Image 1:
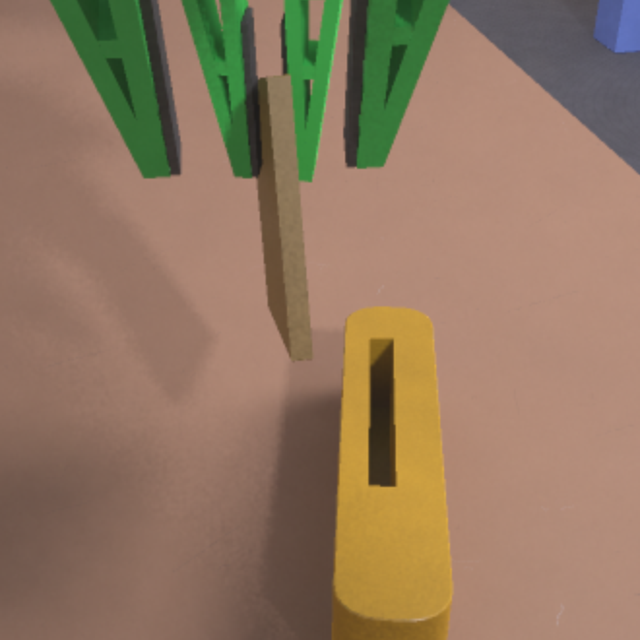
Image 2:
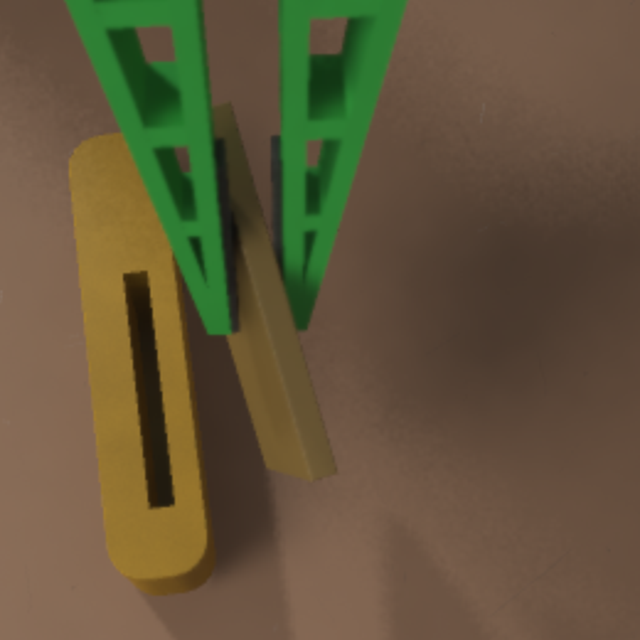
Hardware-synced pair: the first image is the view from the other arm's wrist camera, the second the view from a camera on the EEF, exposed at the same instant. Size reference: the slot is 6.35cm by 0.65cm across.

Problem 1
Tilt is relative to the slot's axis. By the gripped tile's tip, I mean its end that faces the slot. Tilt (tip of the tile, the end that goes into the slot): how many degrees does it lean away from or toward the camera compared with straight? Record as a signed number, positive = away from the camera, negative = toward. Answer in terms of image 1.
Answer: -19°
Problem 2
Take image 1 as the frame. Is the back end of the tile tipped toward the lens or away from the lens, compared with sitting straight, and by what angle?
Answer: Away from the lens, 19°
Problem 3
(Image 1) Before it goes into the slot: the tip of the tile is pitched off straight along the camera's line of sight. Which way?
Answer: Toward the lens
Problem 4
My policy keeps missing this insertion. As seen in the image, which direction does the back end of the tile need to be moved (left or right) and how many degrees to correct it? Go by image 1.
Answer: Right, 5 degrees
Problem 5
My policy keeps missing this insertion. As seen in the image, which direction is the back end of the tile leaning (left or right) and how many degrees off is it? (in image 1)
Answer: Left, 5 degrees
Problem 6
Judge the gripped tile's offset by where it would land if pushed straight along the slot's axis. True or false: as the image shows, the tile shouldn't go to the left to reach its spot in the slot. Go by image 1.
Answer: True
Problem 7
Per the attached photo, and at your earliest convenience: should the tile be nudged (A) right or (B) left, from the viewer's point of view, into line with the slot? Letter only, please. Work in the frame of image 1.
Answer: A
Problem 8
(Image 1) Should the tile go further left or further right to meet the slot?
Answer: right
